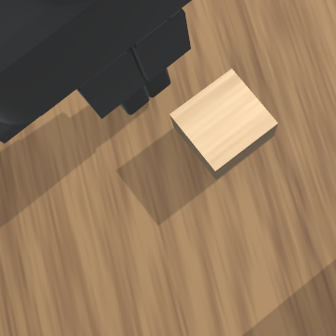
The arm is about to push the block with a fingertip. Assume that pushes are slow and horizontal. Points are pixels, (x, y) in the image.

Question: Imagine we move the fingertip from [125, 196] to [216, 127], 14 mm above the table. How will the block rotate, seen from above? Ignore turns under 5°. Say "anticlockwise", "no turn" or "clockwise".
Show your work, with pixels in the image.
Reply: In the image, it goes mostly right.
The center of mass is at [223, 125].
The push's line passes through the center of mass.
Pushing right, through the center of mass, slides it with almost no turn.
Answer: no turn
